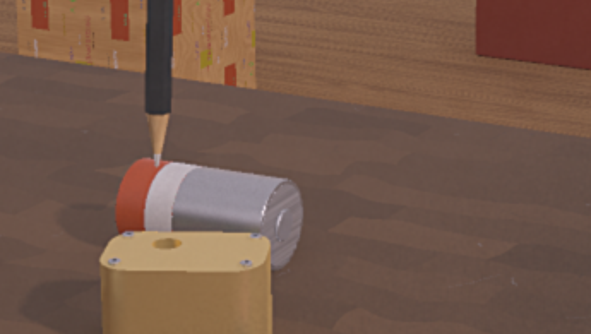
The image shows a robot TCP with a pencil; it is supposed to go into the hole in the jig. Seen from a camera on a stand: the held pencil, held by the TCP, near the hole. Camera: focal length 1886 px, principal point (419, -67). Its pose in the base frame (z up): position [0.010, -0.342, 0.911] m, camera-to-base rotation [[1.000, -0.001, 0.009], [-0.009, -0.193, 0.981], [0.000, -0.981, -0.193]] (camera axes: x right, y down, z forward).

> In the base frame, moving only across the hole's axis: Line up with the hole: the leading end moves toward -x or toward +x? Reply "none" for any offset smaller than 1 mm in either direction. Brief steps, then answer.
Move to the right ≈ 2.5 mm, along [0.99, 0.13, 0.00]
Move away from the viewer ≈ 8.4 mm, along [-0.13, 0.99, 0.00]
x: 2.5 × 0.99 + 8.4 × -0.13 = 1.4 mm
Final answer: +x
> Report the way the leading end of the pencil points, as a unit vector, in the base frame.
[-0.04, -0.02, -1.00]
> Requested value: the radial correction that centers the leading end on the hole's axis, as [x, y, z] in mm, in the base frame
[1.4, 8.7, 0.0]
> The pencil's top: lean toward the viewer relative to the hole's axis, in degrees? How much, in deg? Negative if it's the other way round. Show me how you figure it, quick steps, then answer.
If it were straight, the pencil would be seen about 72° from end-on
It's seen about 73° from end-on
Its top leans 73 - 72 = 1° away from the viewer, so its leading end points toward the viewer
Final answer: -1
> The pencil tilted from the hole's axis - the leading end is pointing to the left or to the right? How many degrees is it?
left, 3°
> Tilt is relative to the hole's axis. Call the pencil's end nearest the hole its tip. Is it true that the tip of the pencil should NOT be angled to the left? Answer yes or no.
yes
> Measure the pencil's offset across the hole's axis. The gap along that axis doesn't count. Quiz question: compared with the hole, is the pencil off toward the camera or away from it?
Toward it
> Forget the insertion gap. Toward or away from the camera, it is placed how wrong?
Too much toward the camera
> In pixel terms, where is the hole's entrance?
(166, 243)
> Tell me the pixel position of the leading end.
(156, 166)
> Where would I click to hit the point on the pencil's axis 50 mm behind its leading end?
(159, 15)
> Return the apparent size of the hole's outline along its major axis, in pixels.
31 px
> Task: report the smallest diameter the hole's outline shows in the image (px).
11 px
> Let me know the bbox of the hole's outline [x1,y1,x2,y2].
[151, 238, 182, 249]
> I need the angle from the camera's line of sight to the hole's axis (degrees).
70°
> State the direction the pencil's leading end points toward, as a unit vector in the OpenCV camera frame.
[-0.04, 0.98, 0.18]
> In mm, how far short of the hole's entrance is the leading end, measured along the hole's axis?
29.6 mm
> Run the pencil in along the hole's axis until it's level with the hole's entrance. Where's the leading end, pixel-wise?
(159, 253)
